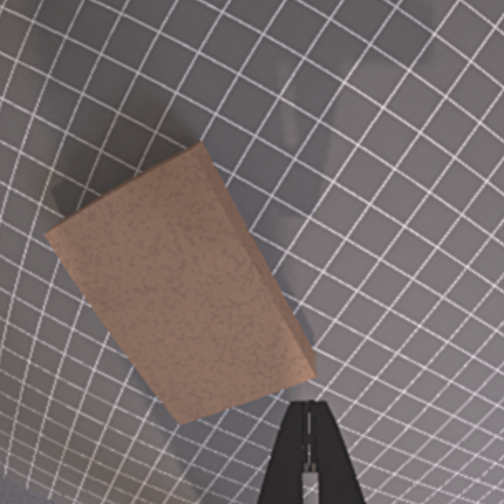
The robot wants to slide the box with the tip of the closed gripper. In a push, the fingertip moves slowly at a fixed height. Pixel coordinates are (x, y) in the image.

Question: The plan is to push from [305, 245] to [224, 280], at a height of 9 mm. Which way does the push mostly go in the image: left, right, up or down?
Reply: left

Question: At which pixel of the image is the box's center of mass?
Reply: [185, 298]

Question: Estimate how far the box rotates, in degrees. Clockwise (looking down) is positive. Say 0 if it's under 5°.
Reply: 0
